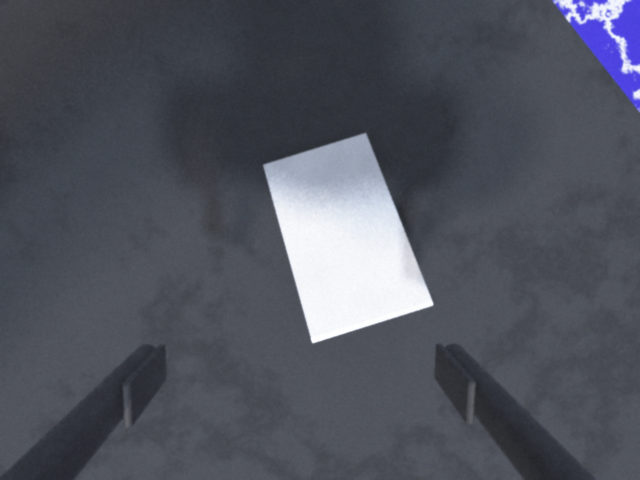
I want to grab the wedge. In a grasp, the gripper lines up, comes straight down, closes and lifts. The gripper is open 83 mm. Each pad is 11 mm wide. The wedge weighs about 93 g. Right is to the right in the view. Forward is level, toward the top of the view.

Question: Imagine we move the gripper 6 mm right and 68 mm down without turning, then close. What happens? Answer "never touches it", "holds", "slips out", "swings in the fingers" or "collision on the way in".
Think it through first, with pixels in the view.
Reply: Open fingertips: (227, 301) and (401, 301)
Their height above the table: 21 mm
Way in: a finger hits the wedge at (417, 304).
Answer: collision on the way in

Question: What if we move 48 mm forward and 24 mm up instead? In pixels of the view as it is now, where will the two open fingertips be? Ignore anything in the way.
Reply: (122, 208) and (473, 212)

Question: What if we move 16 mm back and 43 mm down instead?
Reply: (203, 353) and (400, 353)

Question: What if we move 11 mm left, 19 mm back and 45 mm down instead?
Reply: (179, 361) and (374, 360)

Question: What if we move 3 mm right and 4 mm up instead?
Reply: (170, 367) and (447, 366)
